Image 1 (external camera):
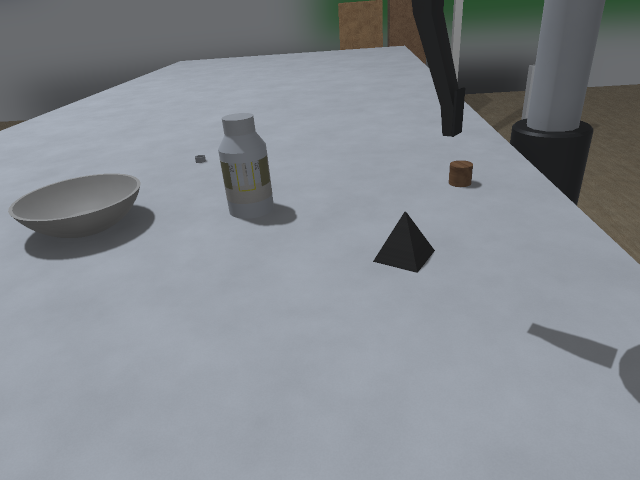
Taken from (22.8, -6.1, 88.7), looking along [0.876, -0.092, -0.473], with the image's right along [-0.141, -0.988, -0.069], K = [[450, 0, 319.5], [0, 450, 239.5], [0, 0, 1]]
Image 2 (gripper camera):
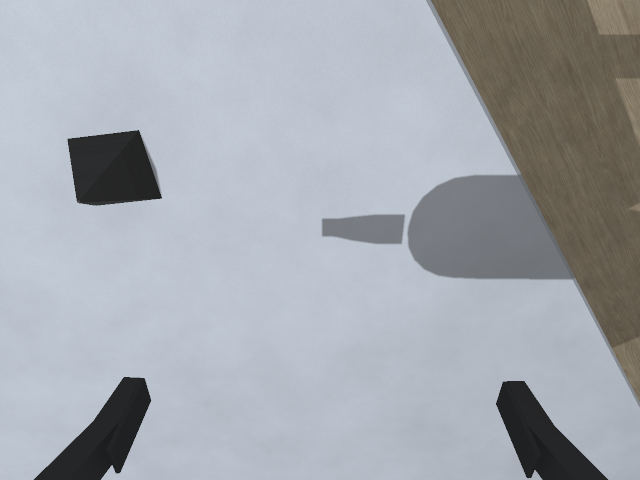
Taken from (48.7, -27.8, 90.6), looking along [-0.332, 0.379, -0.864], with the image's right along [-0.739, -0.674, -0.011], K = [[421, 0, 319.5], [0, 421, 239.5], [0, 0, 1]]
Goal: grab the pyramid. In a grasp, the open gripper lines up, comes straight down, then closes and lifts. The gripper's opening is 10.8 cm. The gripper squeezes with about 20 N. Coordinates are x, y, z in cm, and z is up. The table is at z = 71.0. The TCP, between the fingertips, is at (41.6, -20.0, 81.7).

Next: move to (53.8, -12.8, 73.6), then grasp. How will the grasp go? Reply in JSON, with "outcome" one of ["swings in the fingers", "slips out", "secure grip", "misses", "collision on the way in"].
{"outcome": "secure grip"}
